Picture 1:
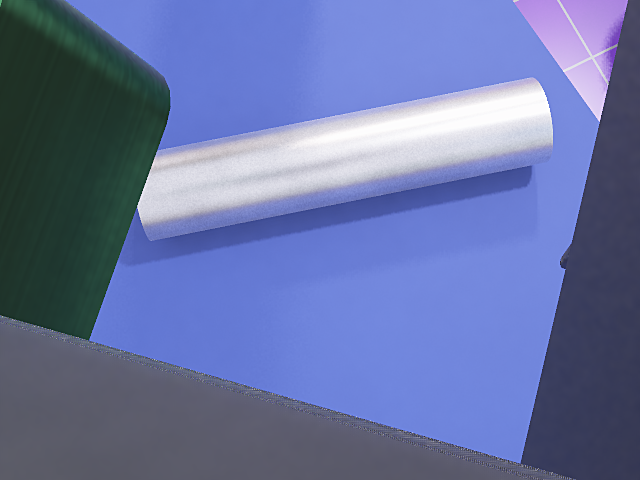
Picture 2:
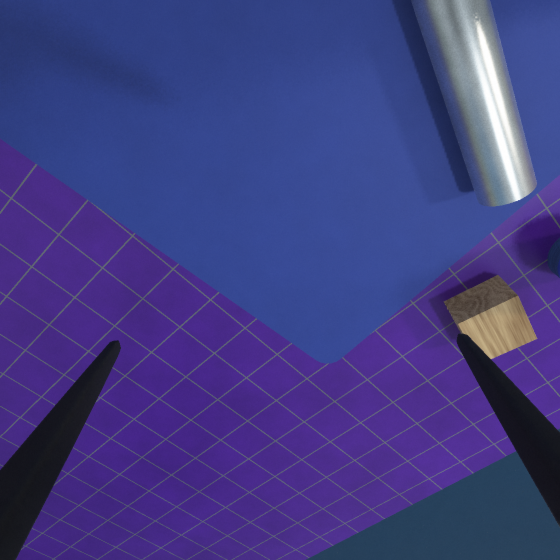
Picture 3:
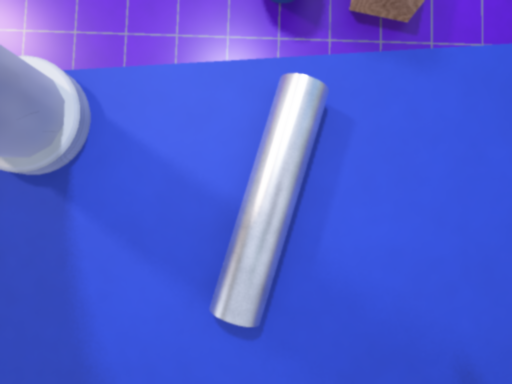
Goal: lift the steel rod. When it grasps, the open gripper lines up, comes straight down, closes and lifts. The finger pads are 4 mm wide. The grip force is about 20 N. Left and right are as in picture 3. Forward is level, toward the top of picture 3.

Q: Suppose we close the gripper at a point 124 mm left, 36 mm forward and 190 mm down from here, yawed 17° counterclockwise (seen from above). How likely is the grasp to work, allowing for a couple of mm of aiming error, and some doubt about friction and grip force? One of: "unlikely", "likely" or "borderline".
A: borderline
